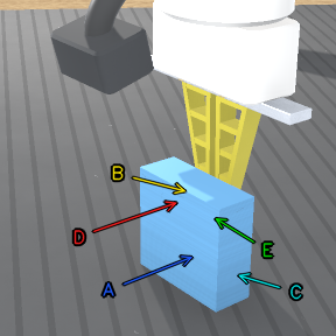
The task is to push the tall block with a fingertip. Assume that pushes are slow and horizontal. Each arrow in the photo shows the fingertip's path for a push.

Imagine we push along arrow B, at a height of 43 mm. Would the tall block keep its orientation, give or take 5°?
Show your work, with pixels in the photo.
The push goes from [133, 177] to [184, 190].
In the photo, it goes mostly right.
The center of mass is at [194, 232]. Projected to the push's height, it's at [194, 211].
The push's line passes above the center of mass.
Pushing right, above the center of mass, turns it clockwise.
Answer: No.
